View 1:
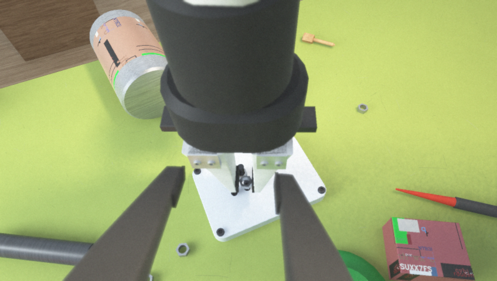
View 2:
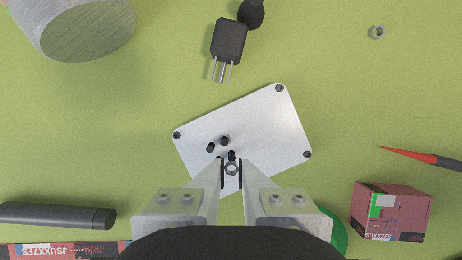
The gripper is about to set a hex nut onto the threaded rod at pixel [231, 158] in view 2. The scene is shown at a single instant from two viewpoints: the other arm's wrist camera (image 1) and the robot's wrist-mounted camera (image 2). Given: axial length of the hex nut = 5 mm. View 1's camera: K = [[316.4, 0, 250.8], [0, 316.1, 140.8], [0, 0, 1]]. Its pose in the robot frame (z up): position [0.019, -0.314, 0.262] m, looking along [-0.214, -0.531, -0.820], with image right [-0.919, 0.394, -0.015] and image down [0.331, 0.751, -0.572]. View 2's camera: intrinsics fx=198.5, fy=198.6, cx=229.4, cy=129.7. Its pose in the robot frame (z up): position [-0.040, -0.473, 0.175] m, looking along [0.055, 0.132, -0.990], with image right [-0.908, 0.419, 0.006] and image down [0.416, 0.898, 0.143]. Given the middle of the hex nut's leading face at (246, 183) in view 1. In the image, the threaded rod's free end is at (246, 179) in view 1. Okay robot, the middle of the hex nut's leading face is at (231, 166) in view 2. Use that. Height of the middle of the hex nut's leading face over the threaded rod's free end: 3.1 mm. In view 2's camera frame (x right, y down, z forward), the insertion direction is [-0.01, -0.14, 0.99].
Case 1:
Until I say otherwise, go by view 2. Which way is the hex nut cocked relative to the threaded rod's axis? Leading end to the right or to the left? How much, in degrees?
Unclear from this view: somewhere between 31.0° left and 5.0° right. I'd look again from closer, or from another side.

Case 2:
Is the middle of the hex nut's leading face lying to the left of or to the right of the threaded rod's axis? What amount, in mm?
0.5 mm left

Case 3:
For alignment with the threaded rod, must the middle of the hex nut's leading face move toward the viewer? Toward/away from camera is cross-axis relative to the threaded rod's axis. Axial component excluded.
yes

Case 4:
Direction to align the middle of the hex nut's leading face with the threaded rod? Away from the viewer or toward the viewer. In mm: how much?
5.4 mm toward

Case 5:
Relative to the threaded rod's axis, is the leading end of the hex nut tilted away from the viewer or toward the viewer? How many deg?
Can't tell exactly from this view: probably between 21.0° toward and 15.0° away. I'd look again from closer, or from another side.
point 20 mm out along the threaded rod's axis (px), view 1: (246, 167)
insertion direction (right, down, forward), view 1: [0.02, 0.57, 0.82]
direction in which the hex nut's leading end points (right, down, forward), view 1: [0.03, 0.52, 0.85]
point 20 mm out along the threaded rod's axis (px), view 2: (232, 167)
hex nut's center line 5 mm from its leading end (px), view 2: (231, 169)
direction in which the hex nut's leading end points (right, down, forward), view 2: [0.01, -0.20, 0.98]
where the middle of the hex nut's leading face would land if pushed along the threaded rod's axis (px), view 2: (231, 165)
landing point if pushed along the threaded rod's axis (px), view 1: (246, 185)
